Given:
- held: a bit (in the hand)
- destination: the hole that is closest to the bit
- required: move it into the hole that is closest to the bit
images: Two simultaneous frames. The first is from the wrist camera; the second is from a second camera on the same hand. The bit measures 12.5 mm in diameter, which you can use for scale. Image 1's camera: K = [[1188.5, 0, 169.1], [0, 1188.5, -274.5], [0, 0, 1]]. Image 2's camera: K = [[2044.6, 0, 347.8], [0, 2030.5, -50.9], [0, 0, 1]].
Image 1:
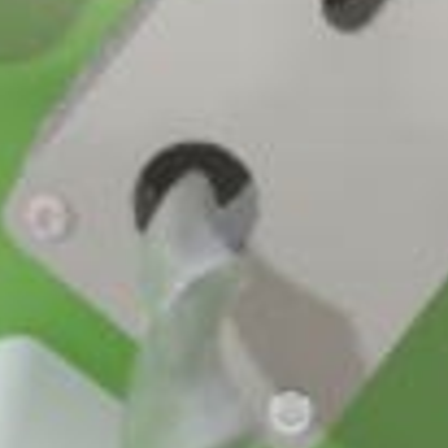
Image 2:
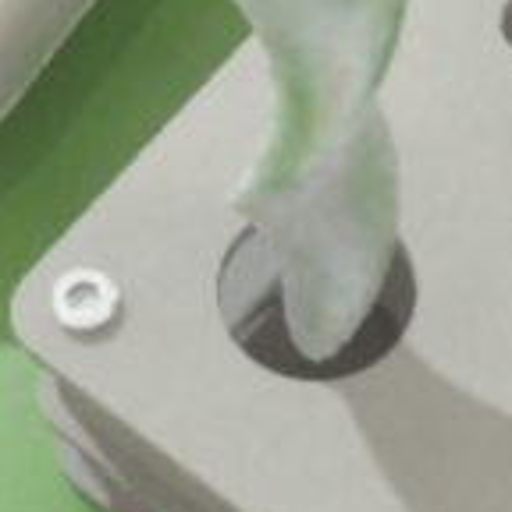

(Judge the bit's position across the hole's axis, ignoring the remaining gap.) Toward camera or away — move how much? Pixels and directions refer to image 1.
1 mm toward the camera.
